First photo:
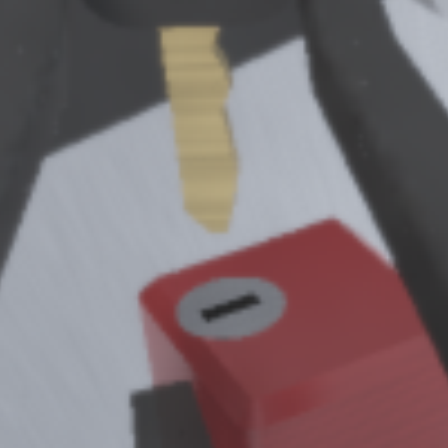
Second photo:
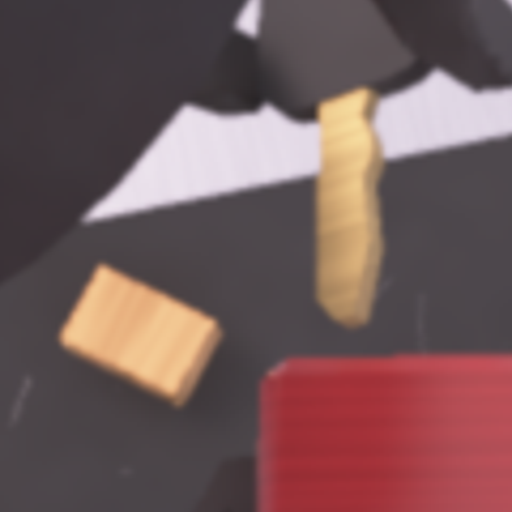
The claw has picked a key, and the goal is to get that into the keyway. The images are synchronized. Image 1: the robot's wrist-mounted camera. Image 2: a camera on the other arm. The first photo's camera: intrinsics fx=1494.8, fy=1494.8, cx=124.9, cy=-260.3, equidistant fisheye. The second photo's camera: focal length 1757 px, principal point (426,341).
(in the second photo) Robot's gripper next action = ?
Roll the key 34 degrees counterclockwise, as seen from its tail end. Then guide it straight in.

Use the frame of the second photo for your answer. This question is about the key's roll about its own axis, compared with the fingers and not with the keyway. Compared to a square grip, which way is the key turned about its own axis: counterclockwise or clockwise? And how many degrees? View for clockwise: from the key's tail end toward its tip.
Unclear from this view: probably between 32 degrees clockwise and 4 degrees clockwise. A closer look or another angle would help.

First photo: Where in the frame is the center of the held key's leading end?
(220,227)

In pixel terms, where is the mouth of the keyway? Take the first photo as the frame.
(230,307)

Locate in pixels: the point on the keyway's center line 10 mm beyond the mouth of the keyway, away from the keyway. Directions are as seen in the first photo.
(221,238)

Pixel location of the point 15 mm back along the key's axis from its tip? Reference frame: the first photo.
(205,113)

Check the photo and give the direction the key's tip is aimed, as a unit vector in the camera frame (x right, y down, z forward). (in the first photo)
[0.13, 0.97, 0.21]

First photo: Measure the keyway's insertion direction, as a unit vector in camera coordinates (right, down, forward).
[0.14, 0.97, 0.22]

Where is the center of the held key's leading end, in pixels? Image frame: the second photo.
(351,321)

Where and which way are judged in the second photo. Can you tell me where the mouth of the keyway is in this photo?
(351,426)

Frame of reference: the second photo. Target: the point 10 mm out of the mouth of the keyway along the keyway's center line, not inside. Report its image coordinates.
(351,335)

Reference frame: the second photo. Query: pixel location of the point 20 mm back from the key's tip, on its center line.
(352,151)

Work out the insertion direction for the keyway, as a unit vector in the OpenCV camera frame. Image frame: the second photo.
[0.02, 0.92, -0.39]

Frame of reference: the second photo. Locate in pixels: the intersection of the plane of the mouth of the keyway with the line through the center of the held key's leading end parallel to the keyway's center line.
(351,426)

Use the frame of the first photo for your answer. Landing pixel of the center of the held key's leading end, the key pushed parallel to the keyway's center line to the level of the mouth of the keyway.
(231,307)
